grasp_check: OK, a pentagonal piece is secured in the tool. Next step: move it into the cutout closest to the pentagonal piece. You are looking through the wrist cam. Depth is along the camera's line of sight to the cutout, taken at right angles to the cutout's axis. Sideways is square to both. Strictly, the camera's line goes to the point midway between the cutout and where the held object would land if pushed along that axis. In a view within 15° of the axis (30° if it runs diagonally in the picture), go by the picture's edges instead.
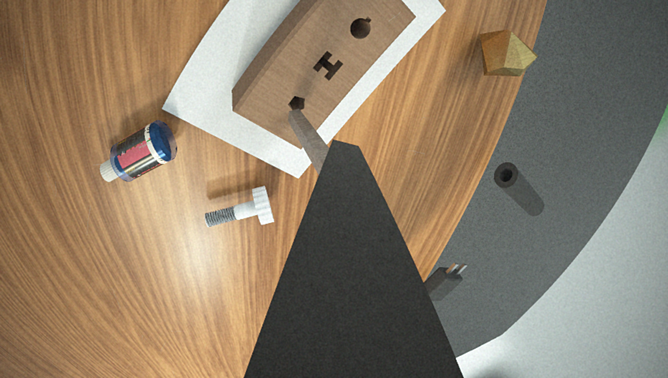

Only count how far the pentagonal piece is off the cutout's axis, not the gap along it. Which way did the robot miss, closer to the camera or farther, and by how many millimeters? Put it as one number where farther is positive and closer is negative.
+2.7 mm
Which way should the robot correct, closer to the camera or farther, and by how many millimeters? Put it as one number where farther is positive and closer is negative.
-2.7 mm
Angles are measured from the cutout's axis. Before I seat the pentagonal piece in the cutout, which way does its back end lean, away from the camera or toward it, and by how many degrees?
Toward the camera, by 7 degrees.
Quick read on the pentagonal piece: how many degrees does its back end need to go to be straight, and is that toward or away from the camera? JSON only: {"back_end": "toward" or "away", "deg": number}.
{"back_end": "away", "deg": 7}
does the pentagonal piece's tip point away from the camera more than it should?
yes
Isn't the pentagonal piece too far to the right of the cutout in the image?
No
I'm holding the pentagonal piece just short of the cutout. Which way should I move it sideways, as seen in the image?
Right.
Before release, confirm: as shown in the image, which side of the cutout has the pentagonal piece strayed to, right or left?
Left
